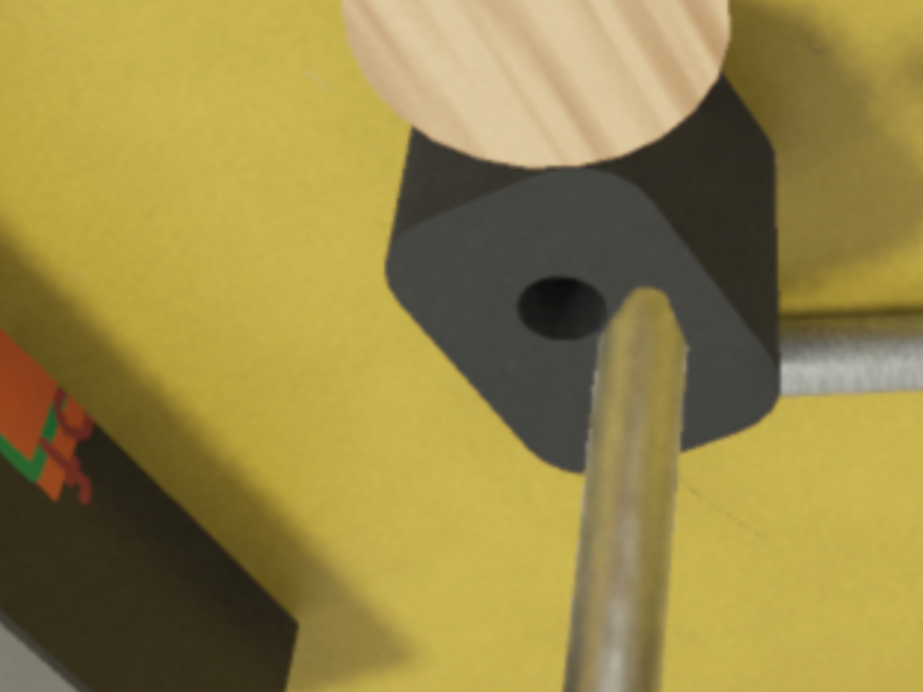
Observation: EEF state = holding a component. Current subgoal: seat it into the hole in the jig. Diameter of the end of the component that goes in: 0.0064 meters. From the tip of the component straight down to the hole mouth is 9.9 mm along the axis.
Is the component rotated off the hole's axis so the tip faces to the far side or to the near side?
near side
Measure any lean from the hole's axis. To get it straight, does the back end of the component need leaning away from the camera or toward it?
Toward the camera
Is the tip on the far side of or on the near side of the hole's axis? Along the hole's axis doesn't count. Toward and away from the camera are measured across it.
near side
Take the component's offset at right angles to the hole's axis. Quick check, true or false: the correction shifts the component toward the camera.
False
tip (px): (647, 297)
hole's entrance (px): (562, 308)
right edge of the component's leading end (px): (666, 299)
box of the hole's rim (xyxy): [516, 276, 607, 340]
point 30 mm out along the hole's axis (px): (531, 630)
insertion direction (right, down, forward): [0.03, -0.58, 0.81]
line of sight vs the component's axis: 61 deg
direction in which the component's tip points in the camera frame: [0.08, -0.77, 0.63]
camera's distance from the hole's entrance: 16.7 cm
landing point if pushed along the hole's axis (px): (651, 204)
